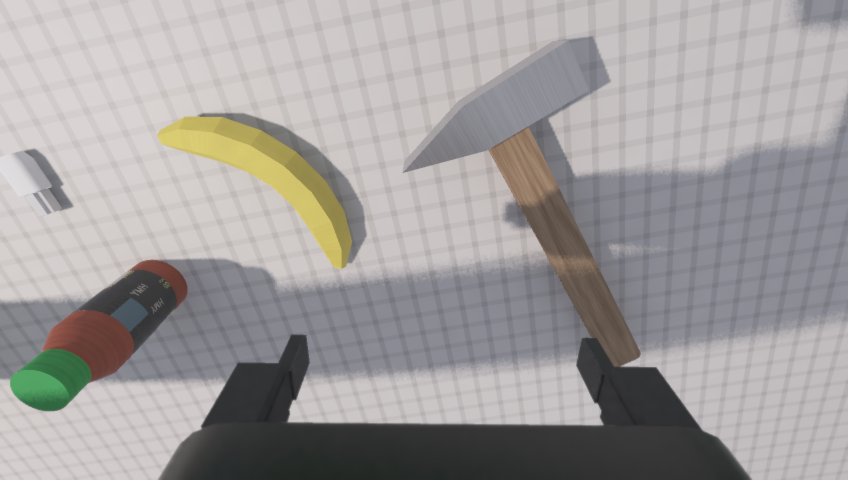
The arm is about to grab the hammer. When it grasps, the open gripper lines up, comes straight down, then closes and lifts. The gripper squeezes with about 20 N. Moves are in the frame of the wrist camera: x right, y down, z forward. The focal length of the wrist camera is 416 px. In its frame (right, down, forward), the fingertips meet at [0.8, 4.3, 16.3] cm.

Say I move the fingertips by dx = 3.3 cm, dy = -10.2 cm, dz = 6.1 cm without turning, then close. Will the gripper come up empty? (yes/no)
yes
